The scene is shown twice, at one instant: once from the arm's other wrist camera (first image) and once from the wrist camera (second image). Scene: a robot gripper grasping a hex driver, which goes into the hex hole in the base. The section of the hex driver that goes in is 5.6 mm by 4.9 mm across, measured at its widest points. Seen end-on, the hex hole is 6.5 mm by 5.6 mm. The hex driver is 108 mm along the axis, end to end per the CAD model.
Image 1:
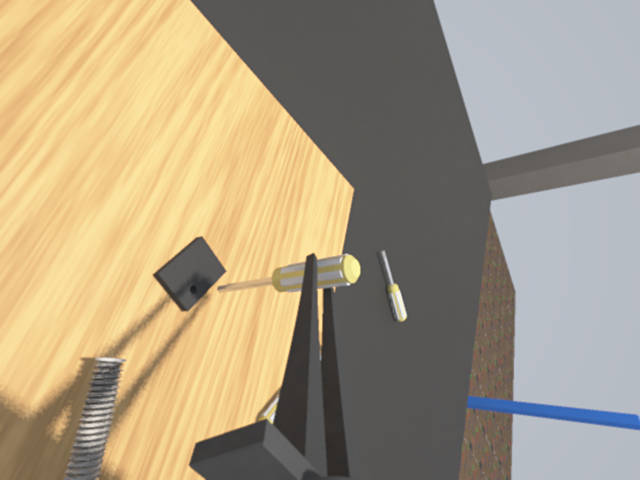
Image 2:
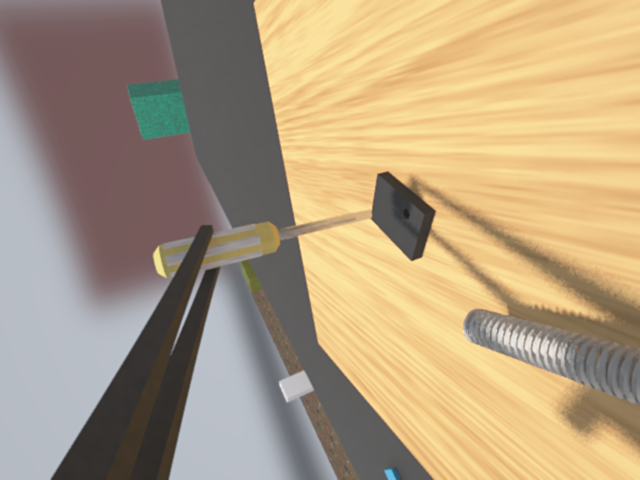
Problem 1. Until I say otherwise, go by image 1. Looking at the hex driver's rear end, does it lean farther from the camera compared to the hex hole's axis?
Yes
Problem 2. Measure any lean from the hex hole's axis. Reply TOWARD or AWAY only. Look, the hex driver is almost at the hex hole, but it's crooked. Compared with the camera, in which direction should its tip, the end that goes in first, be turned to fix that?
AWAY
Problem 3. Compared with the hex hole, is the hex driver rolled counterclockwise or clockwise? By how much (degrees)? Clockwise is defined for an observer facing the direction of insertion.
Hard to tell from this view: somewhere between 8° clockwise and 23° counterclockwise. A closer look or another angle would help.
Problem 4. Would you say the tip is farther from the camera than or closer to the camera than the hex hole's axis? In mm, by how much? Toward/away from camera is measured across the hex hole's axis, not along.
Farther, 5 mm
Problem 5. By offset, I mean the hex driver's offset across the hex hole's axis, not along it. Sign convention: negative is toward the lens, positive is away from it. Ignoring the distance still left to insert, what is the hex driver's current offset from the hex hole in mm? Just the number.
5
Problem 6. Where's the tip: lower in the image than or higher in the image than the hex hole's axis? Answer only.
Lower
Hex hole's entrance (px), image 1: [193, 289]
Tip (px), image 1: [219, 289]
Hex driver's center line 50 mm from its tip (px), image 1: [273, 280]
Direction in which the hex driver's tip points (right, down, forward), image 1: [-0.82, 0.18, 0.54]
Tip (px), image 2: [370, 213]
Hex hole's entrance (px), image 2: [405, 213]
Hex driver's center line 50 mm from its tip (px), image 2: [281, 234]
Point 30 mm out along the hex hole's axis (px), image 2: [360, 227]
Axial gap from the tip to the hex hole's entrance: 22 mm
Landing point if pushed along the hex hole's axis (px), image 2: [403, 204]
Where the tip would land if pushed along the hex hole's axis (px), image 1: [200, 291]
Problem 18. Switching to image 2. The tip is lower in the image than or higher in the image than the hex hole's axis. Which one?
Higher
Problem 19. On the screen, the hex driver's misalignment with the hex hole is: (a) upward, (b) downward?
(a) upward
